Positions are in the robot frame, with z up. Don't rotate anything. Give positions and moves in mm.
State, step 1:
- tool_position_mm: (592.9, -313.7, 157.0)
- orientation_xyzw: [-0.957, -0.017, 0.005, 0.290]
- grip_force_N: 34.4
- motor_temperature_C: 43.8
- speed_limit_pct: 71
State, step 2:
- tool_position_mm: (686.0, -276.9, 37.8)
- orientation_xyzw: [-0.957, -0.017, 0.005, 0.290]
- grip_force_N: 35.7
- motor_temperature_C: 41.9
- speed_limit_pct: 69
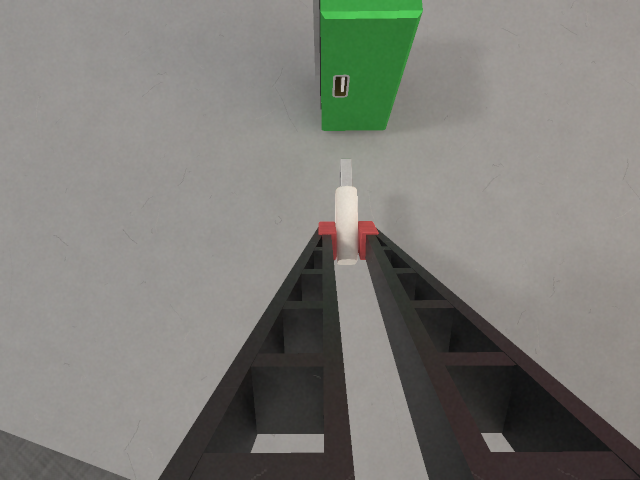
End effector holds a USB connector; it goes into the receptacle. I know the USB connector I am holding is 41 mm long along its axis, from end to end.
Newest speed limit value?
69%
